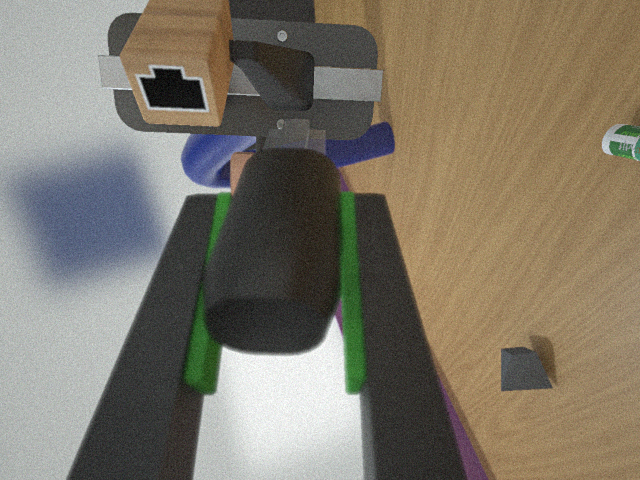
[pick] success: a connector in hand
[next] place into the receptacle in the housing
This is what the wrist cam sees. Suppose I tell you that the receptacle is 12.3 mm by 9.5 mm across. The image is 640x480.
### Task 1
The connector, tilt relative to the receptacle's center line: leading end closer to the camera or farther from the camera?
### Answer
farther
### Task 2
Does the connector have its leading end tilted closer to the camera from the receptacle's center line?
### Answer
no
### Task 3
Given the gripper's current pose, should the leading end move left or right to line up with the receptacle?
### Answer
left
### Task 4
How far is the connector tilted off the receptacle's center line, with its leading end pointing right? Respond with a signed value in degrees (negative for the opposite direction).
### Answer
7
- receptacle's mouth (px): (174, 93)
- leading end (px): (298, 143)
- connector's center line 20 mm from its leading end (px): (288, 196)
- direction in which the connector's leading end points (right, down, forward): [0.04, -0.65, 0.76]
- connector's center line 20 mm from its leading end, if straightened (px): (295, 218)
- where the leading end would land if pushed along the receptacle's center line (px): (299, 114)
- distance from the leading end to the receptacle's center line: 0.0272 m
